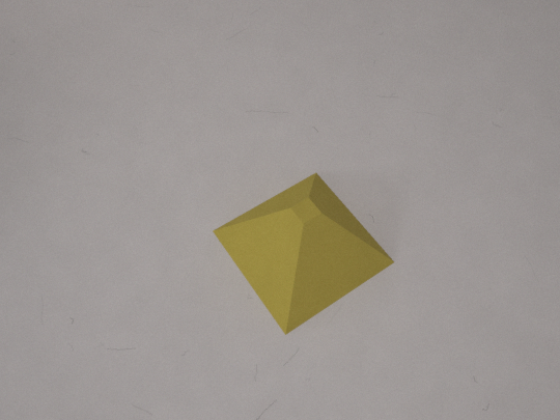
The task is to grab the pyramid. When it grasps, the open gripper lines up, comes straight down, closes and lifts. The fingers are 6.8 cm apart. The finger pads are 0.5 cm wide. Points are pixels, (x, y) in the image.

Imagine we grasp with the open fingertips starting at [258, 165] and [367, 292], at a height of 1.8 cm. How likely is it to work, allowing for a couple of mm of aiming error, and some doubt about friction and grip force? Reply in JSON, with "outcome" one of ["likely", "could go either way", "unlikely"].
{"outcome": "unlikely"}
